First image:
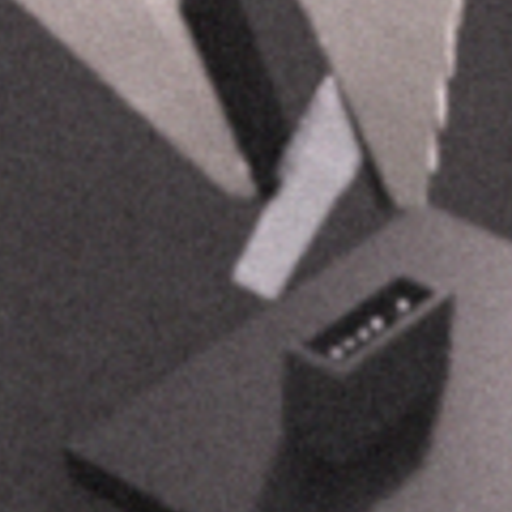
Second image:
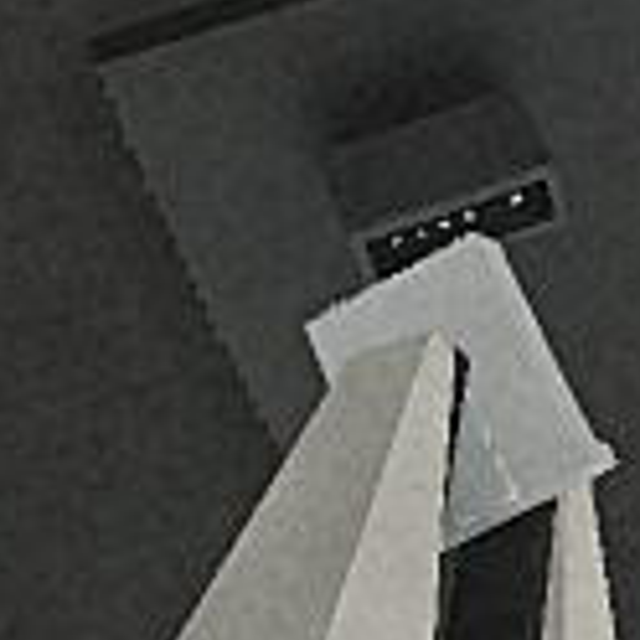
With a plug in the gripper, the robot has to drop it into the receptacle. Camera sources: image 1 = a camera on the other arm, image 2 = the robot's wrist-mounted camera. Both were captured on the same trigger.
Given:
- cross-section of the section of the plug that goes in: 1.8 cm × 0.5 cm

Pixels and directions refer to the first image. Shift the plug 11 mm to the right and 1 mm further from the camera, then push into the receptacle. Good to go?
Not yet. Tilt the plug's tail end 20° to the left and 15° further from the camera, pivoting on its leading end. Roll it 23° clockwise, as seen from its tail end. Then make that move, and guide it straight in.
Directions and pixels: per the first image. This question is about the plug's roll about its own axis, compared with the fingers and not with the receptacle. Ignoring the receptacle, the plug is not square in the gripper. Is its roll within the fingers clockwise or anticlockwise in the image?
Clockwise
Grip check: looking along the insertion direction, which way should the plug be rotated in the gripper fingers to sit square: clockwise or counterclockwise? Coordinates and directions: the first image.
Counterclockwise
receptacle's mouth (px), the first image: (371, 318)
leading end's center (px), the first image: (278, 237)
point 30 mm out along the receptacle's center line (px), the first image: (383, 92)
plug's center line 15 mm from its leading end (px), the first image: (328, 153)
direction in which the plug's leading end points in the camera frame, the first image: [-0.35, 0.59, 0.73]
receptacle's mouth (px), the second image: (461, 230)
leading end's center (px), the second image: (399, 281)
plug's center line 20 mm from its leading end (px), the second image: (493, 486)
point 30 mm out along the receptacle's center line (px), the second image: (573, 455)
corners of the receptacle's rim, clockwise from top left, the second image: (363, 241), (546, 177), (556, 217), (378, 281)
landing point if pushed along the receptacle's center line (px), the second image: (366, 199)
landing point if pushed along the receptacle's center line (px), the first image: (275, 320)
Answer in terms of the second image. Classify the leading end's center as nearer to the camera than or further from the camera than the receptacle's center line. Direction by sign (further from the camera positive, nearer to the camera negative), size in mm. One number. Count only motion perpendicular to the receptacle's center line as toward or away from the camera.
-8
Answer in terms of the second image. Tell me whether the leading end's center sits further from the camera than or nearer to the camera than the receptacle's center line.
nearer
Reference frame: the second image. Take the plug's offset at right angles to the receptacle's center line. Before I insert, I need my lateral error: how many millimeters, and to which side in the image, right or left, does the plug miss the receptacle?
7 mm, left
